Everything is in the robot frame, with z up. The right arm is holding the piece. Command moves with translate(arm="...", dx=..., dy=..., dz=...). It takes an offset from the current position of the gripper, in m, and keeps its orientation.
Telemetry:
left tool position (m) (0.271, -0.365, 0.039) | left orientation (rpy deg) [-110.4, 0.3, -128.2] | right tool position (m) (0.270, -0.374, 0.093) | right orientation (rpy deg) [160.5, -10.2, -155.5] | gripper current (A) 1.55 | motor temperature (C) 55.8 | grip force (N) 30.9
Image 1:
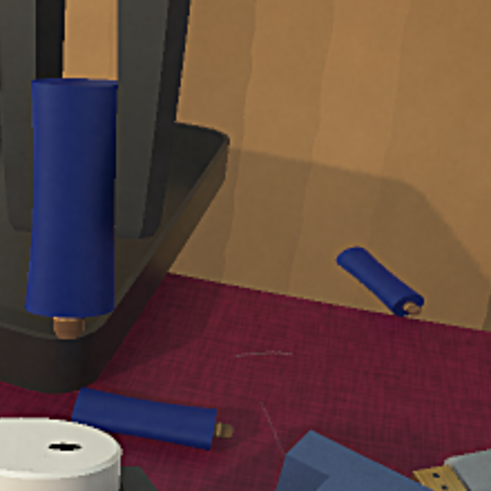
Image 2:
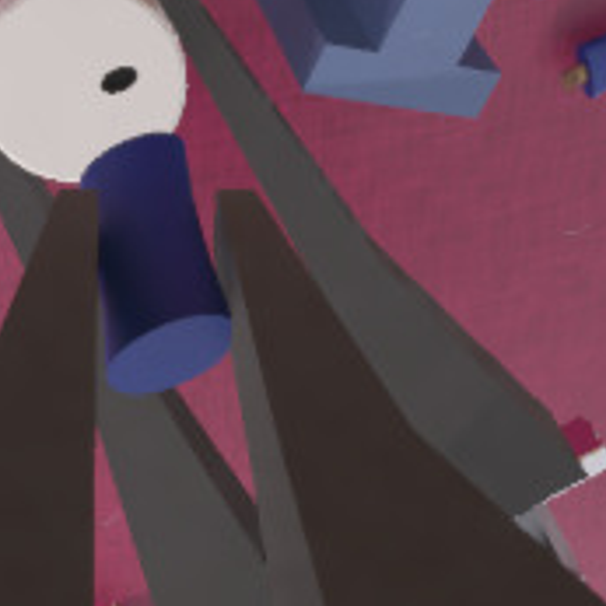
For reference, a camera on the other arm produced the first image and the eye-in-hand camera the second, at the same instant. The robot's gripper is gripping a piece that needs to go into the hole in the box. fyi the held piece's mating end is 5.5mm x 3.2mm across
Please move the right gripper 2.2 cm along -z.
translate(arm="right", dx=0.000, dy=0.000, dz=-0.022)
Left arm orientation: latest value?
[-110.4, 0.3, -128.2]
